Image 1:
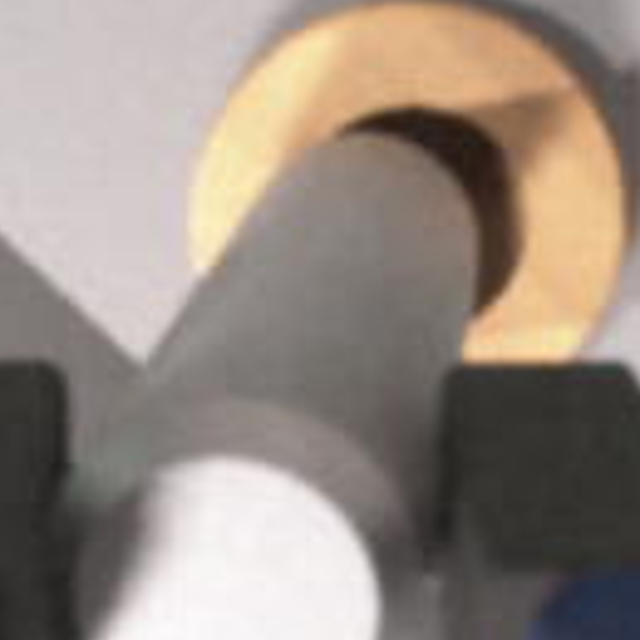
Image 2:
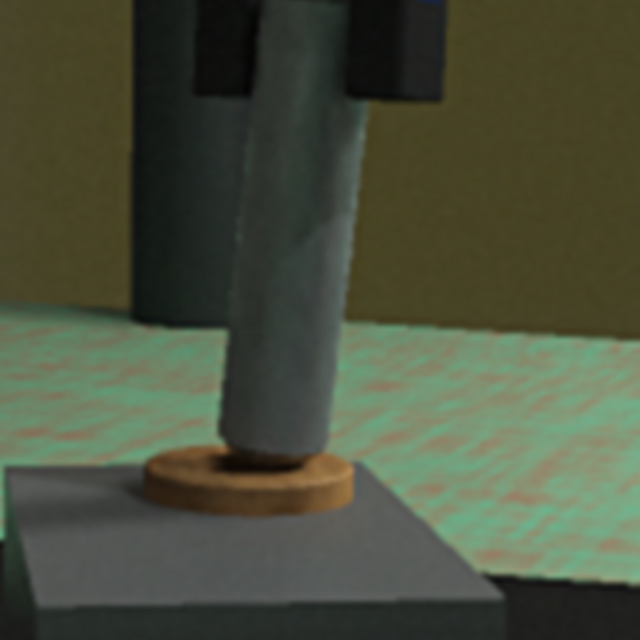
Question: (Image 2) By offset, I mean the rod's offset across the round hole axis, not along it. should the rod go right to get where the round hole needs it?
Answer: no

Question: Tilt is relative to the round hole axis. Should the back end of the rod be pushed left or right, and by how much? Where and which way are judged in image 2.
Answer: Left, 5.5°

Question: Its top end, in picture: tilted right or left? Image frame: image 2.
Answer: right

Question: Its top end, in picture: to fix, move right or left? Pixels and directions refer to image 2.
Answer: left

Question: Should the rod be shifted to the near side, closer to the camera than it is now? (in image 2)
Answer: No

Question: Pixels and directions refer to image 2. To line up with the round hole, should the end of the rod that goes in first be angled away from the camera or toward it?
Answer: toward

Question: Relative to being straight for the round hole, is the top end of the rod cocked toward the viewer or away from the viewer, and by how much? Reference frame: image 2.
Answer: Toward the viewer, 4.1°

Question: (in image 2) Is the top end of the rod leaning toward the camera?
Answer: Yes
